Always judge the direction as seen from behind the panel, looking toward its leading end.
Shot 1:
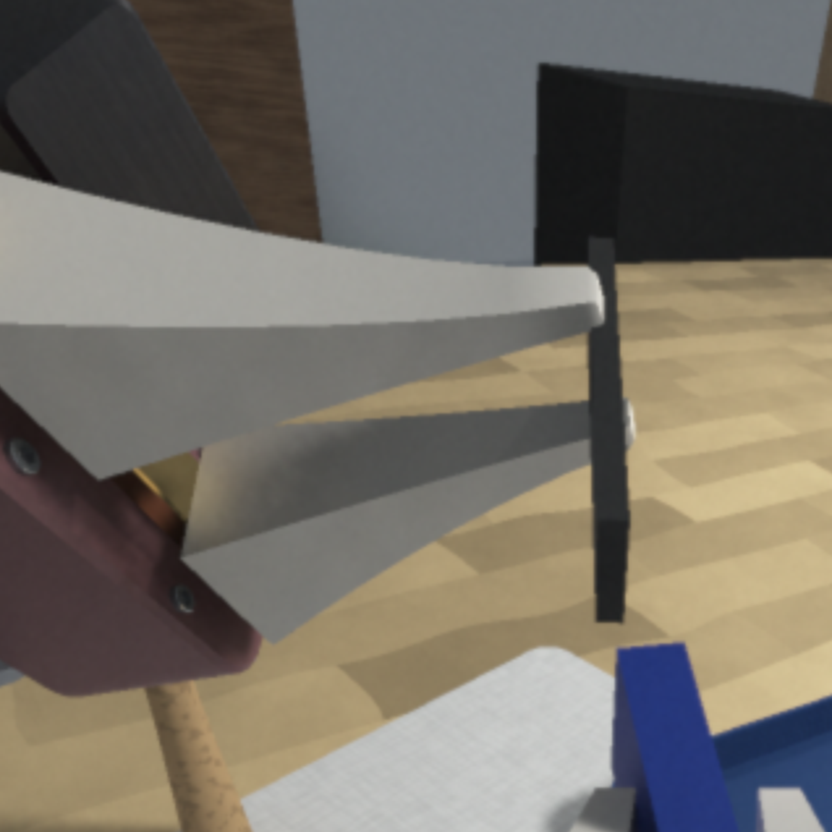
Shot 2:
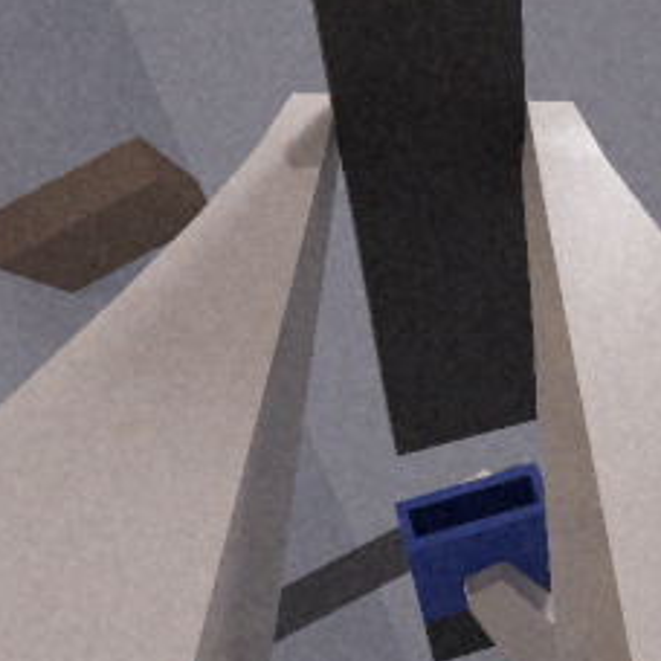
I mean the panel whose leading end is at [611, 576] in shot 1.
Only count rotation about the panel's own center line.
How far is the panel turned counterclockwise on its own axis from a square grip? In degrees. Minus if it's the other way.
16
